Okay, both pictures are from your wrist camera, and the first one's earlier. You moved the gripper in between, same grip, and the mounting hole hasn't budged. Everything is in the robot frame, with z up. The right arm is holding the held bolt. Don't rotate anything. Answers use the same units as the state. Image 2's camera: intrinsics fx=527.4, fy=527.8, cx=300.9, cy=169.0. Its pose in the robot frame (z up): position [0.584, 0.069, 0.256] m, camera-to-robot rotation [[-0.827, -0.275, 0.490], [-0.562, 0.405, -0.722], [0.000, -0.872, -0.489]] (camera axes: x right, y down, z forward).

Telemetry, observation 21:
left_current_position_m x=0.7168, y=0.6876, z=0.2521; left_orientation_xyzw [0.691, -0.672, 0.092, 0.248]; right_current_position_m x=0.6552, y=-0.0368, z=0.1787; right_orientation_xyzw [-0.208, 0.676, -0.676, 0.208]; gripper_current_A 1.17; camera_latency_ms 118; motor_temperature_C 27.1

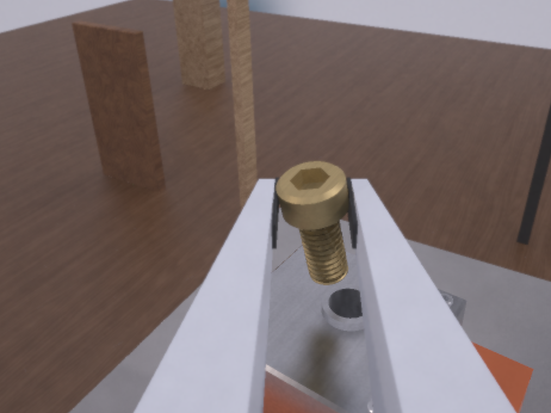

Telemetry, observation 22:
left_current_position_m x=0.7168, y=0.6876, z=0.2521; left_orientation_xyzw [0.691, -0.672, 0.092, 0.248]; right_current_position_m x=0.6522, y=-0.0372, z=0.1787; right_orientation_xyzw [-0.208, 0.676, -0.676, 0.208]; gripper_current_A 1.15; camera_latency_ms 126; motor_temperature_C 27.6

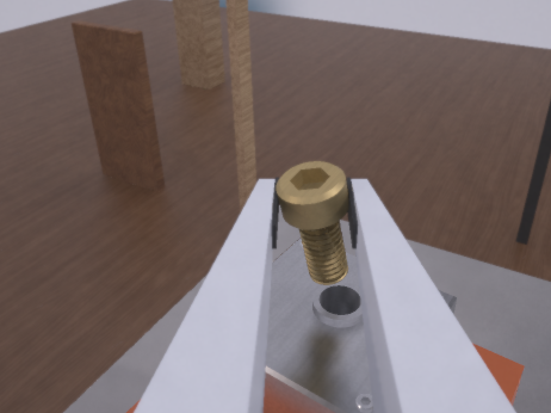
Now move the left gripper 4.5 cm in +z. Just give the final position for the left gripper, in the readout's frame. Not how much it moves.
x=0.7168, y=0.6876, z=0.2971
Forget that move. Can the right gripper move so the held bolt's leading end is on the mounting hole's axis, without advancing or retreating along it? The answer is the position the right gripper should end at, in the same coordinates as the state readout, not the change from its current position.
x=0.6491, y=-0.0392, z=0.1787
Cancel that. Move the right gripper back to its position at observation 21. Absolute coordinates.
x=0.6552, y=-0.0368, z=0.1787
